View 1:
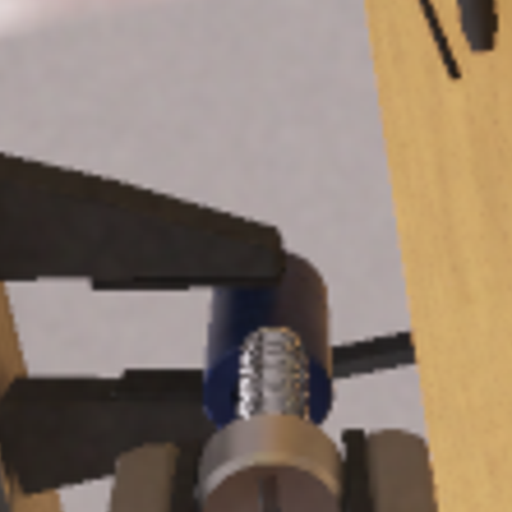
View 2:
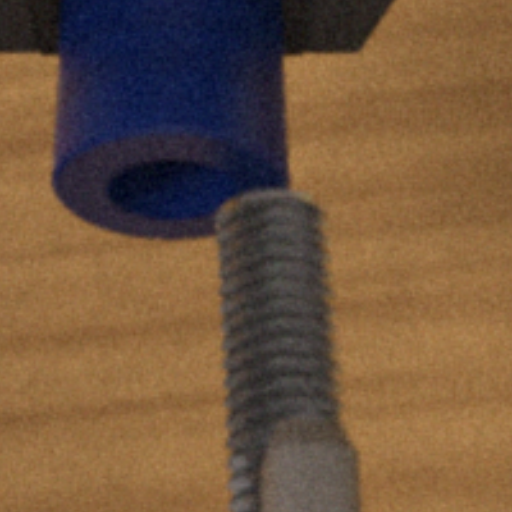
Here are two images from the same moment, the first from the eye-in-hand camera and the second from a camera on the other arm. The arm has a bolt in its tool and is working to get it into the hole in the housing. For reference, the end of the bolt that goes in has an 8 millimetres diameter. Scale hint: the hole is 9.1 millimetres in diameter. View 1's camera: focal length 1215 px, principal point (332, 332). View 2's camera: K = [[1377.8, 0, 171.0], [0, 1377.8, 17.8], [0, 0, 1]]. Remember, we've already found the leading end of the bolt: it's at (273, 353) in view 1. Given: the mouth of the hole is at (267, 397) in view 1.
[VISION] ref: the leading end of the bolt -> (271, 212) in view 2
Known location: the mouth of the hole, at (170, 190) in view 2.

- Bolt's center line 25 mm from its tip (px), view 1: (271, 479)
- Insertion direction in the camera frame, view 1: [-0.03, -0.53, 0.85]
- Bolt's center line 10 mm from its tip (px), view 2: (280, 350)
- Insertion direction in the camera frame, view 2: [0.00, -0.82, 0.57]
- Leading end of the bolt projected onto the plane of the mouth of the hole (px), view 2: (270, 200)
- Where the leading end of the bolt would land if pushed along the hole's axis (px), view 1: (273, 349)
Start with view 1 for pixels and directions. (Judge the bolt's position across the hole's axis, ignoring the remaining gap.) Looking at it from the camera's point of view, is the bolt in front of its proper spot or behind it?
front
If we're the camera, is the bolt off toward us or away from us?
toward us
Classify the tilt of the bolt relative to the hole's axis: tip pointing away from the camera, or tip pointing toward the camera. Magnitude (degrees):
Away, 1°
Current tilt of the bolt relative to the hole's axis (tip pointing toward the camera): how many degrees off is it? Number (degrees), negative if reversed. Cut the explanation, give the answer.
-1
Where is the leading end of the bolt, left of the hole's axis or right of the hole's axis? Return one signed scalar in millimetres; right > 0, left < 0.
1
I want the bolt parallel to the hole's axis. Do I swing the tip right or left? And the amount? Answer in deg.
0°
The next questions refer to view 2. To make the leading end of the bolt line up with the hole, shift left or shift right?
Left
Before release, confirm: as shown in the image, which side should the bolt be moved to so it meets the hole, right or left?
Left
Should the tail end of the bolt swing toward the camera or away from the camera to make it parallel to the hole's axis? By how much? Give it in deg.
0°
